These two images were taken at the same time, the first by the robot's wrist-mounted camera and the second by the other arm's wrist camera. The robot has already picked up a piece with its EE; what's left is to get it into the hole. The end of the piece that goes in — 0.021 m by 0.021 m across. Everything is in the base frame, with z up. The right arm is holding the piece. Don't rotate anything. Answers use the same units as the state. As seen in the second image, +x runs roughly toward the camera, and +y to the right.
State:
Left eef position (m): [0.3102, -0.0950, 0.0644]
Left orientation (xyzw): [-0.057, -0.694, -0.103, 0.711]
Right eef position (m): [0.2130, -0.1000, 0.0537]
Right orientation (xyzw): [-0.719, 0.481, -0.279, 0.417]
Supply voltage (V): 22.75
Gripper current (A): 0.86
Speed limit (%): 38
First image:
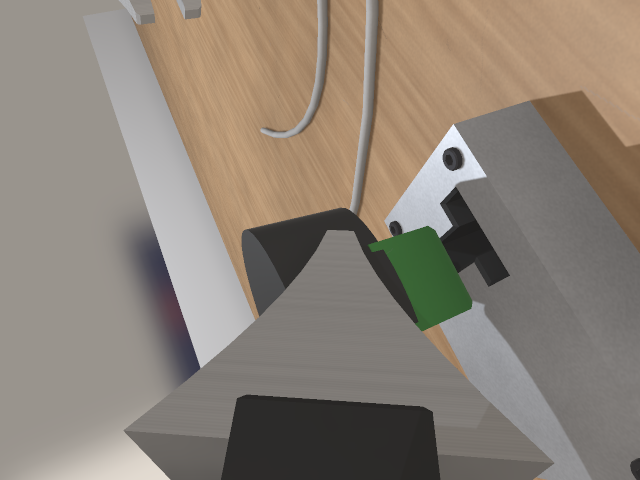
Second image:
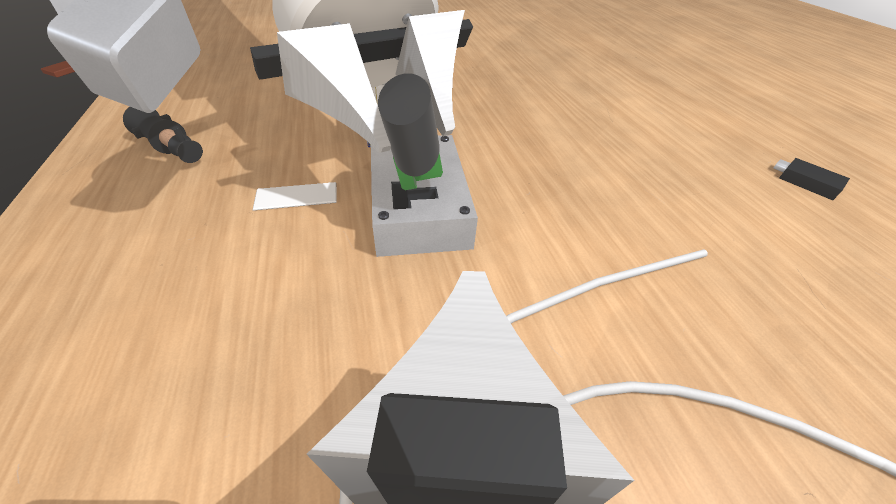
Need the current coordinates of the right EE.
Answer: [0.2130, -0.1000, 0.0537]
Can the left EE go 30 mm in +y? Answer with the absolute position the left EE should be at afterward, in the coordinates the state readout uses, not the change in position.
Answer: [0.3102, -0.0650, 0.0644]
